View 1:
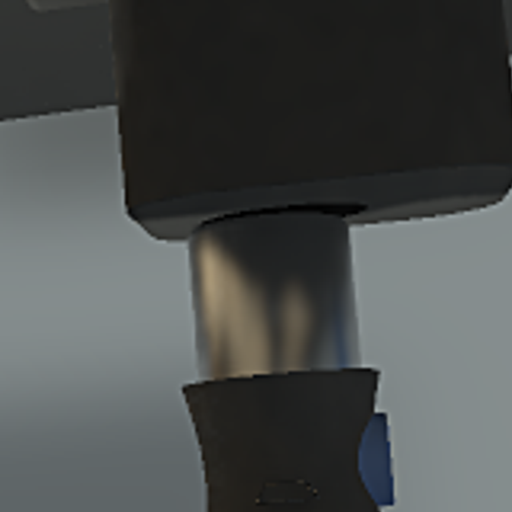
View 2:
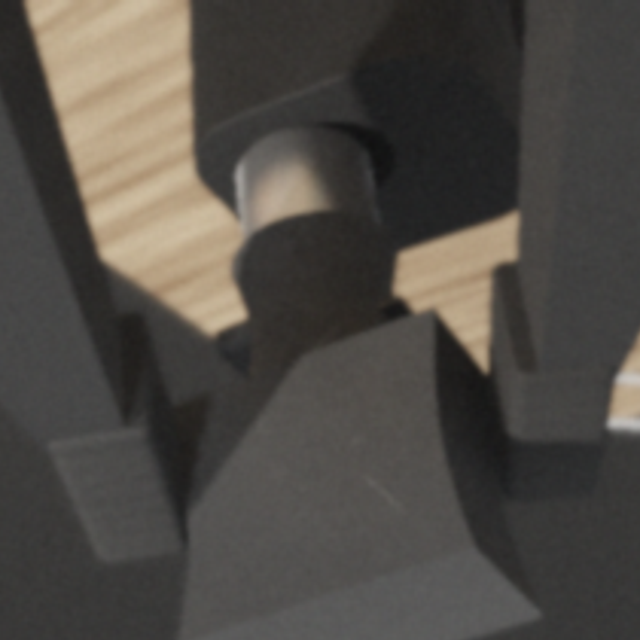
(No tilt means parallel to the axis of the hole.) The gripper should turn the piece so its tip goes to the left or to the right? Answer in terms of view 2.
So the tip goes to the right.

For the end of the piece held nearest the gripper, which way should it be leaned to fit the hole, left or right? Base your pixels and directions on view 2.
left

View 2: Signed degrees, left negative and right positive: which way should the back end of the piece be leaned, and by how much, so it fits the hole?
-2°

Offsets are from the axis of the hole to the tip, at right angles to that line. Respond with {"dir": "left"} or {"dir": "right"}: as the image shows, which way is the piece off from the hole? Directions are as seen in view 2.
{"dir": "left"}

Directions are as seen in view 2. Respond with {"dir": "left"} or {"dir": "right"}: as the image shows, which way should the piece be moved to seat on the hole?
{"dir": "right"}

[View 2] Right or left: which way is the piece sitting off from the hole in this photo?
left

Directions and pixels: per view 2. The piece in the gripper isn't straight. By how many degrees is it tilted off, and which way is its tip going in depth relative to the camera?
2°, tip away from the camera

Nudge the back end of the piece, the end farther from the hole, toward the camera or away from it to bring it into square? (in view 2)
Away from it
